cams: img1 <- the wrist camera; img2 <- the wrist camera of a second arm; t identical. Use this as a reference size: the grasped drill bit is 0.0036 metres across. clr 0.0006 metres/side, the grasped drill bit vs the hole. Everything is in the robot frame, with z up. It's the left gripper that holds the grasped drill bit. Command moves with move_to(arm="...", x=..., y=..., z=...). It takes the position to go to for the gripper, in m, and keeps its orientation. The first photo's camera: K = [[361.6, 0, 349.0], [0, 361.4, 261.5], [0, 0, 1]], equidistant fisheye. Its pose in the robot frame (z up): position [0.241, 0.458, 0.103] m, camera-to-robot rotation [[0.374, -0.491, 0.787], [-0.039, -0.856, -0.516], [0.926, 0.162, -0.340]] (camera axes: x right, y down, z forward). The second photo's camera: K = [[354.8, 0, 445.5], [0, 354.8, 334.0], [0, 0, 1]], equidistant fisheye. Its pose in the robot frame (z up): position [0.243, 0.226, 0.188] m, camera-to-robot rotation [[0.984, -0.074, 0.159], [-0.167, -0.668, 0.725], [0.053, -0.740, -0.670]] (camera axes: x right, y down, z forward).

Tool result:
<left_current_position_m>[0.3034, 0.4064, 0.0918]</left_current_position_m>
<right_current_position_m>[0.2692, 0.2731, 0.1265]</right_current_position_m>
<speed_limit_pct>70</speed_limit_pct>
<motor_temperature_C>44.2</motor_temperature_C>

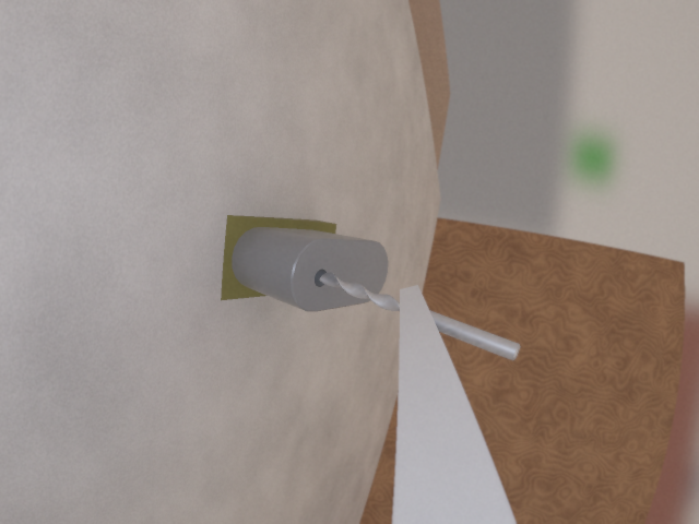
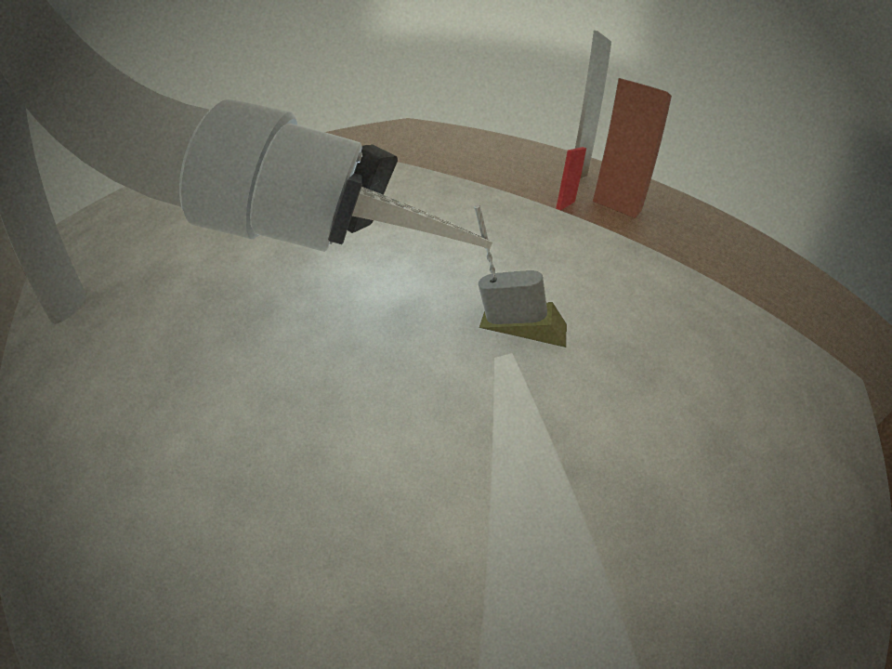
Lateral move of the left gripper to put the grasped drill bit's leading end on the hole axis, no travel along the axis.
move_to(arm="left", x=0.3025, y=0.4064, z=0.0915)
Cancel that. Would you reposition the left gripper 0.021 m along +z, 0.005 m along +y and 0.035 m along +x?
move_to(arm="left", x=0.3384, y=0.4114, z=0.1128)
